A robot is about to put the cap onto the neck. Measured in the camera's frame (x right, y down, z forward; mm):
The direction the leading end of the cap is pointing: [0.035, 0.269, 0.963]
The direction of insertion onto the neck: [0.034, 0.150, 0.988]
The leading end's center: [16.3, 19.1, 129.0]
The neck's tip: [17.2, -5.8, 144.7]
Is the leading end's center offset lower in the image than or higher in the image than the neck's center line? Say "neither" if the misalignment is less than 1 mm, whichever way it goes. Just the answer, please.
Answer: Lower

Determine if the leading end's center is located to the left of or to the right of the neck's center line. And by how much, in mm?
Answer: 0.5 mm left

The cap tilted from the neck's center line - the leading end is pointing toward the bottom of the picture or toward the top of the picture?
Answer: Down
